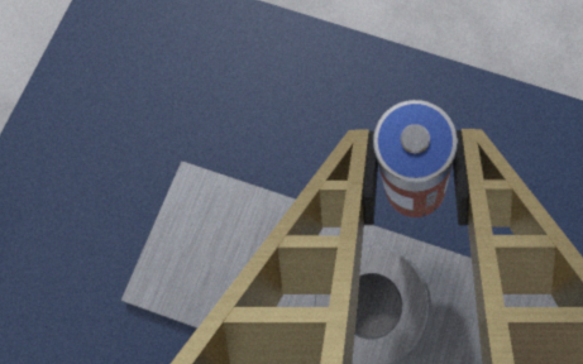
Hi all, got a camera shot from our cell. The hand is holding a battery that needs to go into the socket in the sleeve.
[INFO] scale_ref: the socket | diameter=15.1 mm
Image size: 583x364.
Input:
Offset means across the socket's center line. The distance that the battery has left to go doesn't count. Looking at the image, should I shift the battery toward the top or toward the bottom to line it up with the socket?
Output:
Shift it toward the bottom of the image.
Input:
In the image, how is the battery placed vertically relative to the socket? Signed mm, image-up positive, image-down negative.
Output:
+26 mm
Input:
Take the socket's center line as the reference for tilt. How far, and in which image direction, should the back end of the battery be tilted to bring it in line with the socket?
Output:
2° to the right
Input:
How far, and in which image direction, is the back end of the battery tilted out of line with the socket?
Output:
2° to the left
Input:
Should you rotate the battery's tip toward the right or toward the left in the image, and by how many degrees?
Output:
Toward the left, 2°
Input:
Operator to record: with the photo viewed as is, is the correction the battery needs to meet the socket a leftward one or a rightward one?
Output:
Leftward
